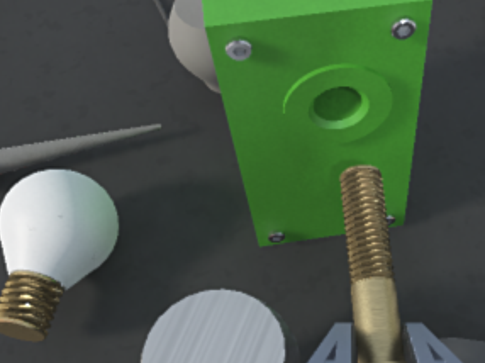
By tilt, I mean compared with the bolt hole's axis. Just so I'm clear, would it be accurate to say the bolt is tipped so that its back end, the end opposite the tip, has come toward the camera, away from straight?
No

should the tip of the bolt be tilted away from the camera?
yes

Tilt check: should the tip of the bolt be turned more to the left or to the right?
left

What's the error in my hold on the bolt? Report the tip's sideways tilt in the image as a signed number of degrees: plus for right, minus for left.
5°

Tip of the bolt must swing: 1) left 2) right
1

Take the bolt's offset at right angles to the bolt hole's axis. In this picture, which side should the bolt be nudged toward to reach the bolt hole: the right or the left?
It should be nudged toward the left.

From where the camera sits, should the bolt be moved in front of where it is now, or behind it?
in front

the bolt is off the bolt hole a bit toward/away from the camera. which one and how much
away, 13.8 mm
